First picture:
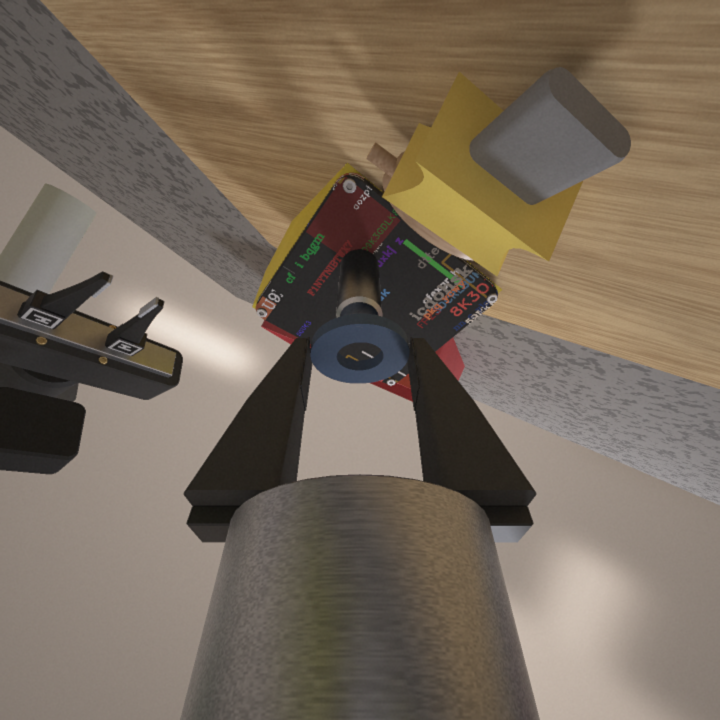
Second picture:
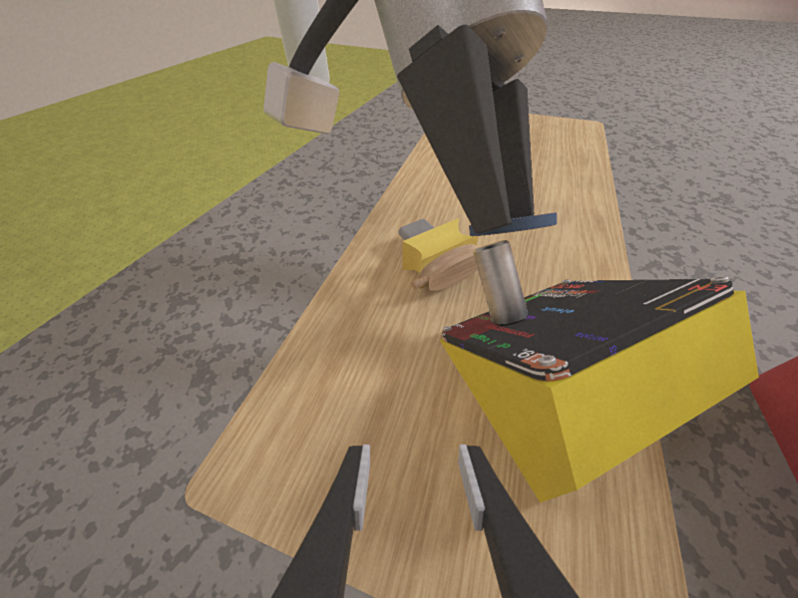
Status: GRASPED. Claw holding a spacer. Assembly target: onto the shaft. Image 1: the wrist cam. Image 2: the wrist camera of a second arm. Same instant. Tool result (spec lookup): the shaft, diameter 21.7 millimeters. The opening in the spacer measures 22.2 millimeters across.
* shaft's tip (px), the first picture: [359, 318]
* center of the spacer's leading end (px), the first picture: [359, 346]
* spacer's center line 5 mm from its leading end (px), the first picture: [360, 354]
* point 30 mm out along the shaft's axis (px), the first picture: [359, 363]
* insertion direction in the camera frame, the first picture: [0.00, -0.69, 0.72]
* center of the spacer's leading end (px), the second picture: [511, 230]
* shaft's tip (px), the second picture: [490, 244]
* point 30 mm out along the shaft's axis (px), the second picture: [477, 194]
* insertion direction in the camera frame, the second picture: [0.30, 0.95, 0.13]
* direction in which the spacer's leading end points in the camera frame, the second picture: [0.15, 0.97, 0.21]
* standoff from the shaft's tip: 4.5 mm
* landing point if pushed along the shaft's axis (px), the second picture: [513, 238]
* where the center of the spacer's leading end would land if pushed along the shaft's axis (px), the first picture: [359, 340]

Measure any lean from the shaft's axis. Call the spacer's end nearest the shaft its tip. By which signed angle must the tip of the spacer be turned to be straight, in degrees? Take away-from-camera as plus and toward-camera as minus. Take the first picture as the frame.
+10°

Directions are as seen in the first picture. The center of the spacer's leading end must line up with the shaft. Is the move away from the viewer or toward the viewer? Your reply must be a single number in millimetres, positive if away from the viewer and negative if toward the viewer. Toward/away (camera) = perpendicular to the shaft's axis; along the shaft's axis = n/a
-13.8

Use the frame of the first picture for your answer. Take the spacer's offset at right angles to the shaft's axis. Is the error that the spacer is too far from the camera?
Yes

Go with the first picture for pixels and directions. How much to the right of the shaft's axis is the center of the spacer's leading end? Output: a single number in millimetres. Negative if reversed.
+0.2

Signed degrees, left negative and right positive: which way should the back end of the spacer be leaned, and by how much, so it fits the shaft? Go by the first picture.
-2°

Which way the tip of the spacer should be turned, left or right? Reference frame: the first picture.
It should be turned to the right.

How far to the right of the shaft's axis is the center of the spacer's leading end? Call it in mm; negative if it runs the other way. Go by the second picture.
+13.2

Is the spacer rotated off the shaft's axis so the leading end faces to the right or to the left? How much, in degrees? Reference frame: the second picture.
10° left

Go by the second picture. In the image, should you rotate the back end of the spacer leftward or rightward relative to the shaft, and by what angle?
Leftward, 10°
